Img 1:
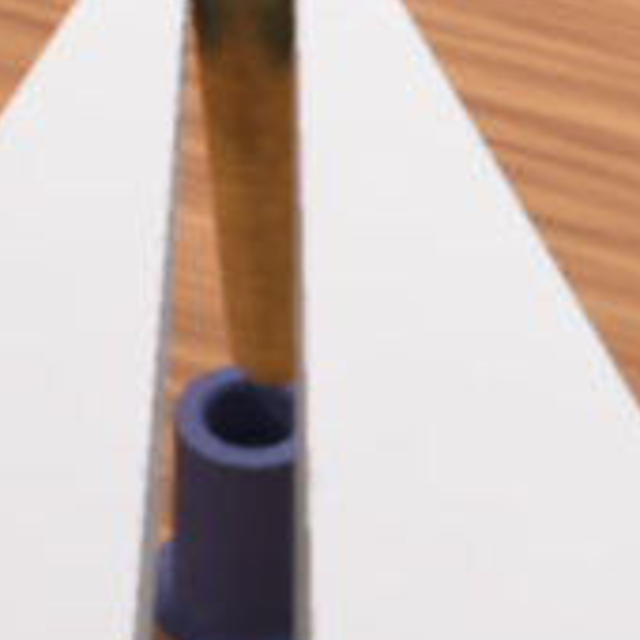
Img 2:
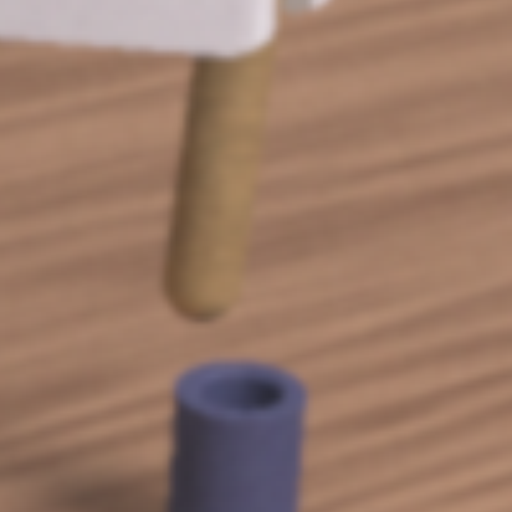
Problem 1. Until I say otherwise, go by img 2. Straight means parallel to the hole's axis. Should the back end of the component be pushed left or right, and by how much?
Left, 4.1°
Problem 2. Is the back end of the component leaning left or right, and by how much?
Right, 4.1°
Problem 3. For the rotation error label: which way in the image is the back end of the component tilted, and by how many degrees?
Right, 4.1°
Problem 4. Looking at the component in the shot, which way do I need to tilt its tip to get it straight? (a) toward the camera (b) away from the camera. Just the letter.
b
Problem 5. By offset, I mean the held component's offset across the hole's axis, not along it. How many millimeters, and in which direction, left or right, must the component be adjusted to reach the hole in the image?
4.5 mm, right
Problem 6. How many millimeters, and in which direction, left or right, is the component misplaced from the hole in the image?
4.5 mm, left
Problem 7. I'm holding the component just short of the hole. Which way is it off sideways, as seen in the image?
Left.
